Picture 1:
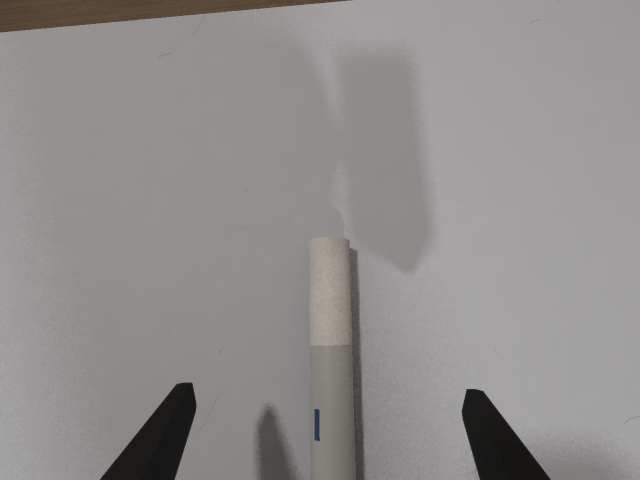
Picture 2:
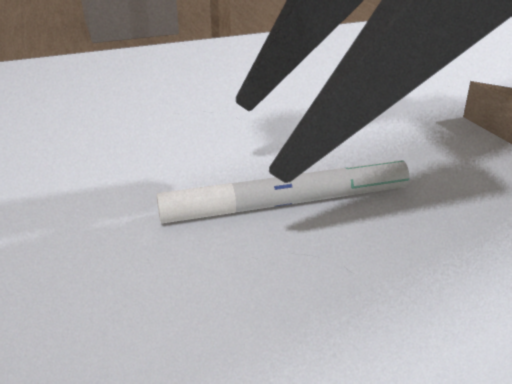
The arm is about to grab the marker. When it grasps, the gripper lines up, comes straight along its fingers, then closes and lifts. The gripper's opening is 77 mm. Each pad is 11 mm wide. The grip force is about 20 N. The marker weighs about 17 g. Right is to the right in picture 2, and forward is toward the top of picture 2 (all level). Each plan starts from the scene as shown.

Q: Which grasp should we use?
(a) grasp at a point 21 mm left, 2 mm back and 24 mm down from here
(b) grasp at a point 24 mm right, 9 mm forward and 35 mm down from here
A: (b)

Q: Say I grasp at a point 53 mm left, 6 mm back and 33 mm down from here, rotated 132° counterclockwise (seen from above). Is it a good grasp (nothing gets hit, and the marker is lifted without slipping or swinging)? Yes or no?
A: No

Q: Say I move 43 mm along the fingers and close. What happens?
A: It's held firmly, and lifts cleanly.
